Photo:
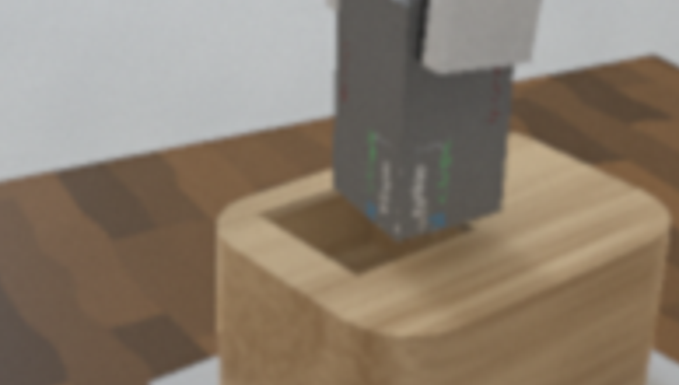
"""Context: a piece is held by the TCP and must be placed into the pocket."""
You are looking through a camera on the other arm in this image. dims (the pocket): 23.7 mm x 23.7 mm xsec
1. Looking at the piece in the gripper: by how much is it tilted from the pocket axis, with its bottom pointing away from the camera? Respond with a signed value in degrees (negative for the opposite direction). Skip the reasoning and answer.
1.9
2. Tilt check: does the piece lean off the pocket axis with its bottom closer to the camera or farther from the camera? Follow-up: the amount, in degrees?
Farther, 1.9°
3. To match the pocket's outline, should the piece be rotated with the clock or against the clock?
against
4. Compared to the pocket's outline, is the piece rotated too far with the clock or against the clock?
with
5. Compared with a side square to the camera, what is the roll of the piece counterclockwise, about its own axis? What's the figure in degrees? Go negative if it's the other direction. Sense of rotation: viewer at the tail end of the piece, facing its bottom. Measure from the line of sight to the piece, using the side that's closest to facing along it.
34.0
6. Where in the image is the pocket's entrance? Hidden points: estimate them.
(366, 221)
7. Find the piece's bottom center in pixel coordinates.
(415, 203)
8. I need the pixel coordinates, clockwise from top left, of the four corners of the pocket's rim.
(265, 214), (373, 177), (467, 228), (357, 271)
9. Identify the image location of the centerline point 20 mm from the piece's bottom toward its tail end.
(422, 91)
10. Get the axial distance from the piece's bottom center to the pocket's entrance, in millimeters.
4.5 mm
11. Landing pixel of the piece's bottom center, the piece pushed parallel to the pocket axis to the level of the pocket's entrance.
(414, 227)
